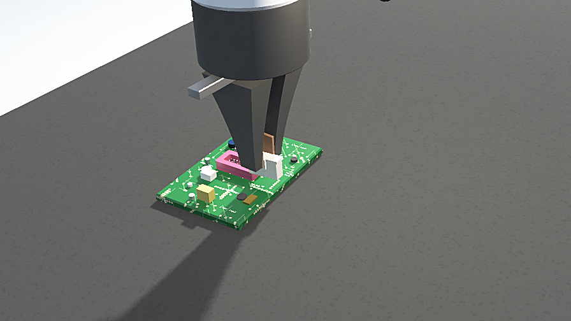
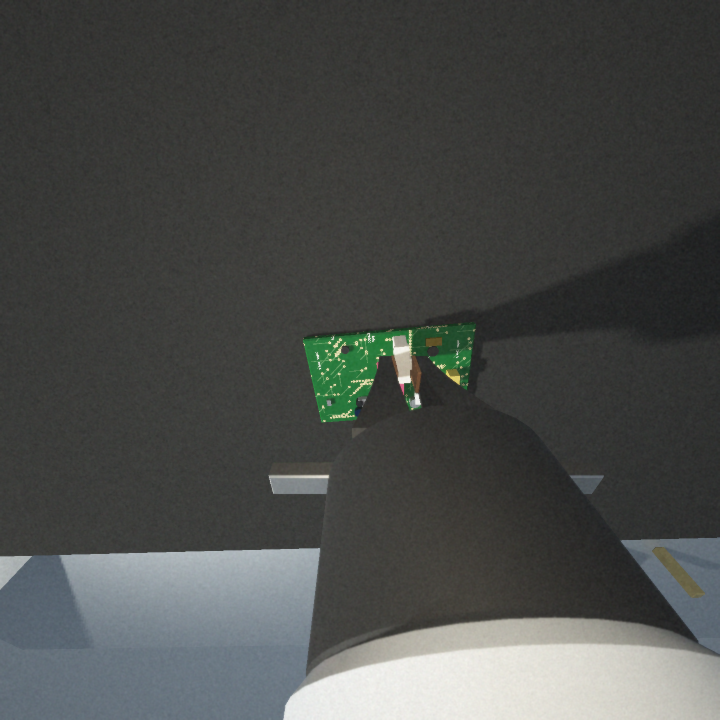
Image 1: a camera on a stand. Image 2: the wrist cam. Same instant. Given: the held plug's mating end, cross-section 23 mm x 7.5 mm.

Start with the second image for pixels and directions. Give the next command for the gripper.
Swing the held plug's tail end 2.5 degrees nearer to the camera, pivoting on its leading end. Move the held plug 10 mm to the left and 25 mm further from the camera. Then guide it straight in.
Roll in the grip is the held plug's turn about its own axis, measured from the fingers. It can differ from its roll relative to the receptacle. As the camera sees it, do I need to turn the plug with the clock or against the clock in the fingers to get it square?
with
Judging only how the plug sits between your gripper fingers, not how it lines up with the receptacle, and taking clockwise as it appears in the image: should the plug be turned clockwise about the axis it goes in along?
Yes
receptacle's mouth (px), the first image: [240, 161]
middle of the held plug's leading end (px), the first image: [265, 174]
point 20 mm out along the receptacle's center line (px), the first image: [238, 136]
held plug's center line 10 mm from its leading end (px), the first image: [264, 161]
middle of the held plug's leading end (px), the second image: [399, 352]
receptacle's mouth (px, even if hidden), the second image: [391, 387]
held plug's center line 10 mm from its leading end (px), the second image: [401, 361]
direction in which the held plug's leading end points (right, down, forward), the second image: [0.02, -0.54, 0.84]
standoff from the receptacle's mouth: 1 mm
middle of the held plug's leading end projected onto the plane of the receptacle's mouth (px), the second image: [399, 351]
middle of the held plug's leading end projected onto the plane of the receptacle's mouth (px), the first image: [266, 175]
